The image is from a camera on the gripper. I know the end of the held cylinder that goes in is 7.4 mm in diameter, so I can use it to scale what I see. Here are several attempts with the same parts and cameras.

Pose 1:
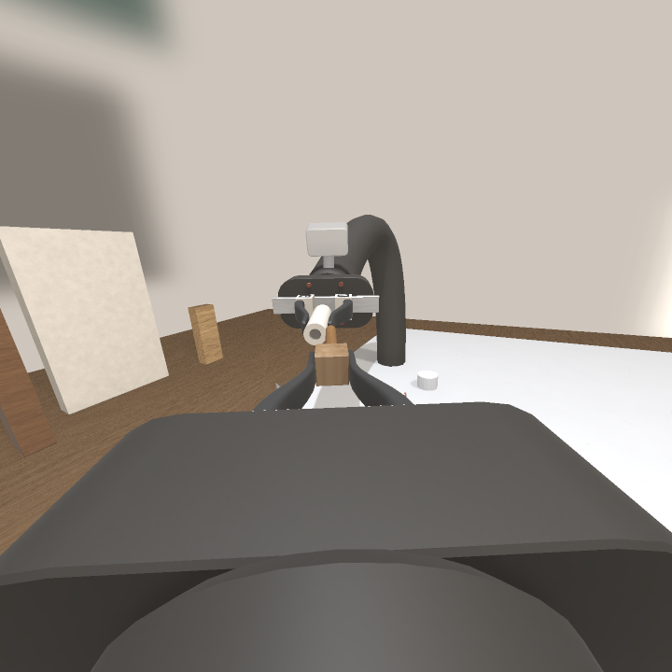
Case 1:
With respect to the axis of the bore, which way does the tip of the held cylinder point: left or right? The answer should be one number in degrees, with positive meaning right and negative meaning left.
-4.0

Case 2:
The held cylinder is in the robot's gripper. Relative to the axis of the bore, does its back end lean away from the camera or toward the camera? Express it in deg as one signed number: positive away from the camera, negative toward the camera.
-1.2

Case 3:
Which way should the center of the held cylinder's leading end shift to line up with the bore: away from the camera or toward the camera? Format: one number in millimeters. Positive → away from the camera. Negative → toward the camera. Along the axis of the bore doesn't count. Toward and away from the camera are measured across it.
7.8

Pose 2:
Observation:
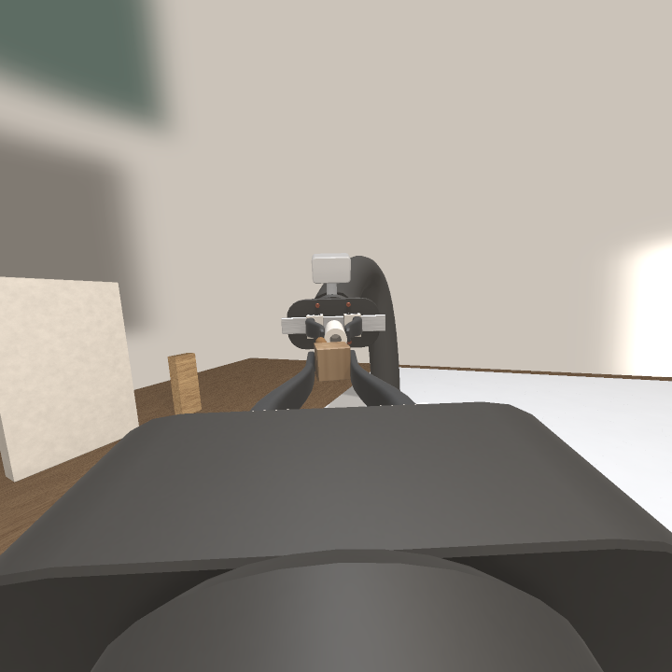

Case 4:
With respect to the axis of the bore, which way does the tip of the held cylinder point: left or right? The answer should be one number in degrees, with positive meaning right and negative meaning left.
-7.9

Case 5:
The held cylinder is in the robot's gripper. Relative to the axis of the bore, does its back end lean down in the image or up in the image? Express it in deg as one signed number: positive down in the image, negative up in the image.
-0.5

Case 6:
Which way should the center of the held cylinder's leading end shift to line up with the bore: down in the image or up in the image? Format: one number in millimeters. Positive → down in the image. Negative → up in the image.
-0.4

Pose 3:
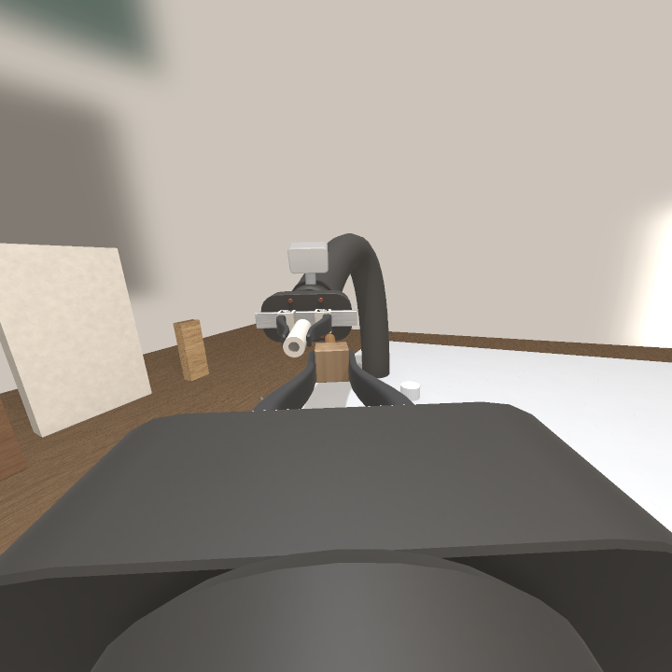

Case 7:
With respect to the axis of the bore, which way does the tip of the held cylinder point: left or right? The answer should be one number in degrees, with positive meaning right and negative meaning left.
-0.8

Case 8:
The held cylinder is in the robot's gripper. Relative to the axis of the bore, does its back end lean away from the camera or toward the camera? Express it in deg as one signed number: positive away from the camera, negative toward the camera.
-5.5

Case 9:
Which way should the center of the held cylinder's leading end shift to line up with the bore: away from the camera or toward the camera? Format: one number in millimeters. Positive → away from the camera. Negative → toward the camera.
19.1

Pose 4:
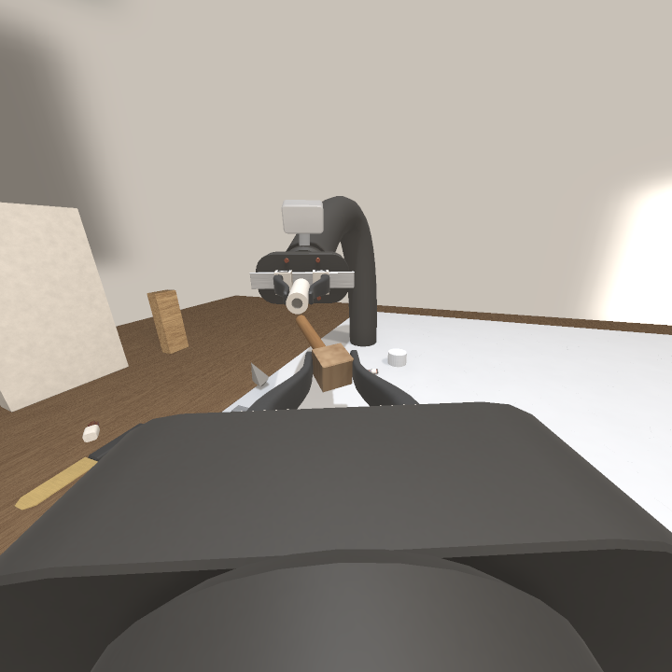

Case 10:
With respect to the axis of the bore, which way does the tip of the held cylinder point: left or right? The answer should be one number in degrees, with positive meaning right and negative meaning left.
-21.6

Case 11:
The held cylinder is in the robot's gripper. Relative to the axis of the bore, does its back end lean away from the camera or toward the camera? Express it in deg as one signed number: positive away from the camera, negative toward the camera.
3.8

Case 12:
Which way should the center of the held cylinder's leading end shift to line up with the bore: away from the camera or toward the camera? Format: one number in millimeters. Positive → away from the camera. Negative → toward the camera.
-2.3

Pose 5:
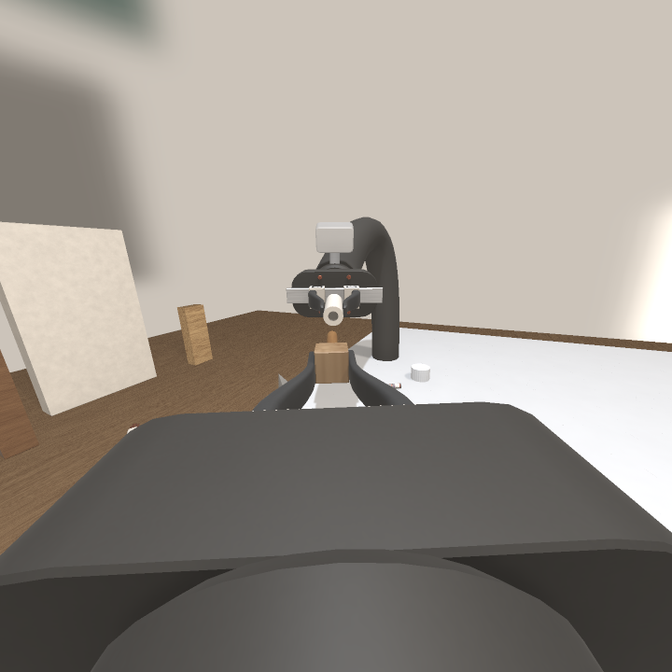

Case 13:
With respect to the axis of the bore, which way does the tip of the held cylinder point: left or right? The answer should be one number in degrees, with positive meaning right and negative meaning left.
-0.7

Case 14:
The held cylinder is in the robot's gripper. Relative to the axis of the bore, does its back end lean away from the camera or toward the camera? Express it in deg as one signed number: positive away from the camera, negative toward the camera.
-4.9

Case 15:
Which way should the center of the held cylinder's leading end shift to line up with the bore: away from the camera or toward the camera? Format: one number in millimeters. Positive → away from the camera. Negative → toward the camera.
-4.4

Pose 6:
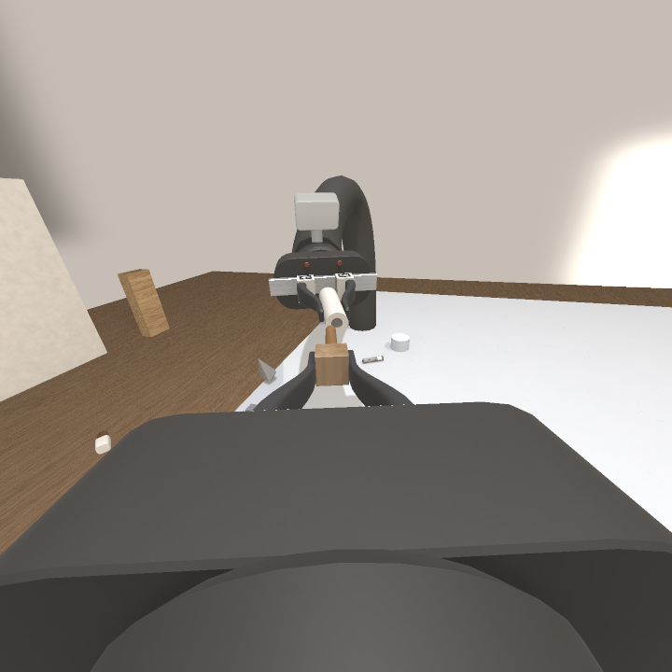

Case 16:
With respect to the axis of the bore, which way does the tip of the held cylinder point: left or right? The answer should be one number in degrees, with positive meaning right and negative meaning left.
3.8

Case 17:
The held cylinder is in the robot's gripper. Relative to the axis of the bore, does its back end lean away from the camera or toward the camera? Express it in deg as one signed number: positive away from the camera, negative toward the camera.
-10.3

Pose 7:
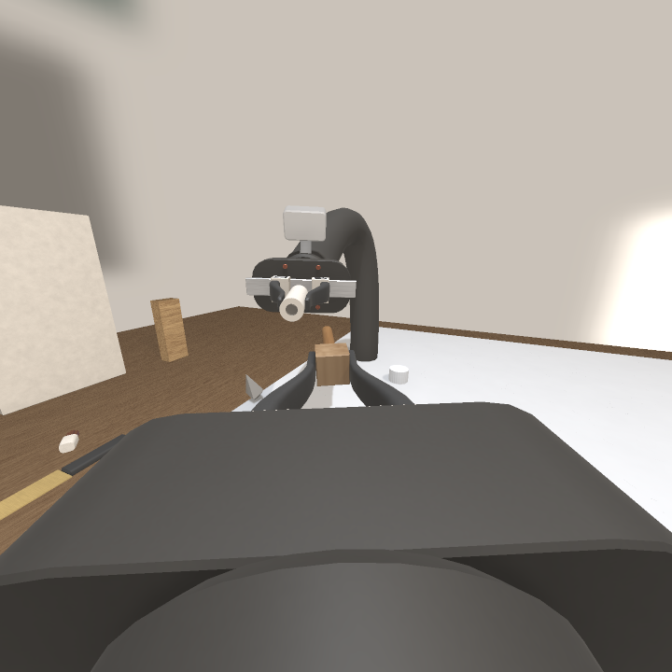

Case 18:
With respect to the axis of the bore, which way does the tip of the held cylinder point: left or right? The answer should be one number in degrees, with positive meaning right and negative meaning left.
-1.9

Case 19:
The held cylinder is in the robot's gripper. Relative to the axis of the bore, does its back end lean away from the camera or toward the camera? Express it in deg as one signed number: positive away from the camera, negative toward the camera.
-0.9

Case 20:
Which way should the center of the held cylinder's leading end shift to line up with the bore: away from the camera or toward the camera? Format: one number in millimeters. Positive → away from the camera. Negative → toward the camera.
-9.2

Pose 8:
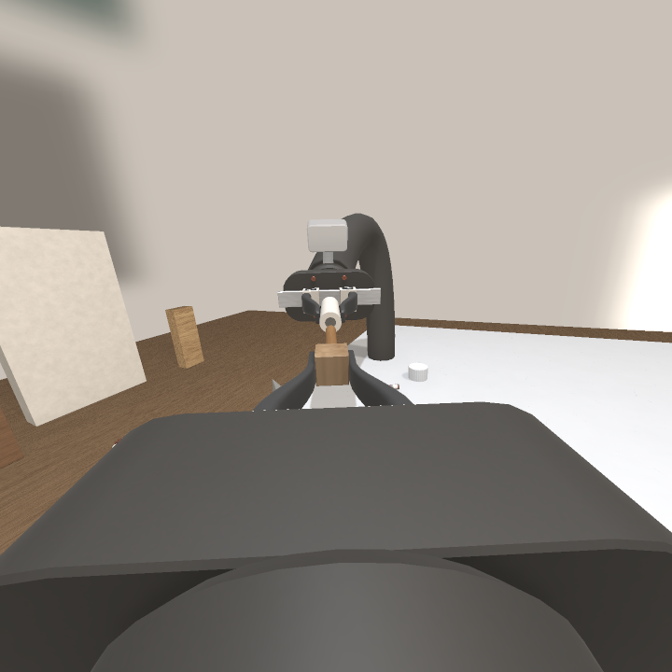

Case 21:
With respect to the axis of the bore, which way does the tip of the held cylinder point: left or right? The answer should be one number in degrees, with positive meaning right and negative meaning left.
0.0

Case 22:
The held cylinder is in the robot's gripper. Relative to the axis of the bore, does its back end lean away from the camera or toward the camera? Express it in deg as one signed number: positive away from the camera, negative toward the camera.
0.0

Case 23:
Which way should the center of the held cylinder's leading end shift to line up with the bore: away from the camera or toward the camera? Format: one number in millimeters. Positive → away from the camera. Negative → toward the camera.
0.0
